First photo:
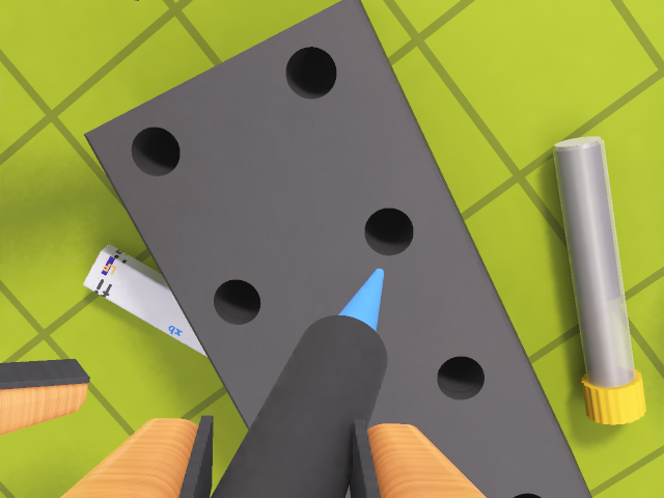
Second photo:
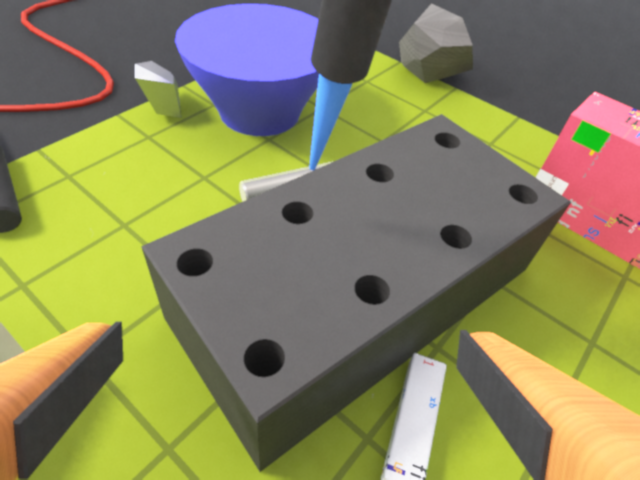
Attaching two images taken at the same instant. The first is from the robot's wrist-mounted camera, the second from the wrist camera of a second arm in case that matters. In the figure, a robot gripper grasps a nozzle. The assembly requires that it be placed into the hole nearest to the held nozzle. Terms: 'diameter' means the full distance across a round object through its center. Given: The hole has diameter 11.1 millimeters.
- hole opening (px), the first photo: (389, 231)
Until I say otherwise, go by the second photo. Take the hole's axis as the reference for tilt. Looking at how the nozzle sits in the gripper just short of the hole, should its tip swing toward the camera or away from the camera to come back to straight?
Its tip should swing 7.1° toward the camera.
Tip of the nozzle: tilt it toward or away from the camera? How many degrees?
Toward, 7.1°
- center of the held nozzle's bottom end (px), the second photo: (312, 168)
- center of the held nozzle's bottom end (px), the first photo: (379, 272)
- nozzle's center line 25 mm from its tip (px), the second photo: (328, 106)
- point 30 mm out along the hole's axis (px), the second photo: (302, 143)
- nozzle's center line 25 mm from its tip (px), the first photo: (357, 322)
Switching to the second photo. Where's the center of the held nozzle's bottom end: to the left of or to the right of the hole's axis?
right
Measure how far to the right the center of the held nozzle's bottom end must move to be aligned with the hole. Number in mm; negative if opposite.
-4
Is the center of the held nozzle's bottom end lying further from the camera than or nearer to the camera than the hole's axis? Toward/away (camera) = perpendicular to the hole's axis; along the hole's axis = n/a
nearer
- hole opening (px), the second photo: (297, 212)
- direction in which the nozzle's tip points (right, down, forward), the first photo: [0.21, -0.33, 0.92]
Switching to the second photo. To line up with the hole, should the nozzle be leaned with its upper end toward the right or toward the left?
Its upper end should be leaned toward the left.
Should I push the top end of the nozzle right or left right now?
Left
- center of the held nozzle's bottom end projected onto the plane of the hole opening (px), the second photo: (308, 215)
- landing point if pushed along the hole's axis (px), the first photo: (380, 246)
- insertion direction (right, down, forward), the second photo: [-0.08, 0.66, 0.74]
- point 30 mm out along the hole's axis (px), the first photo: (389, 268)
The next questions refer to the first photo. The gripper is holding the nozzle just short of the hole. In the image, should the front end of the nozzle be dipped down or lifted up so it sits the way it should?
down
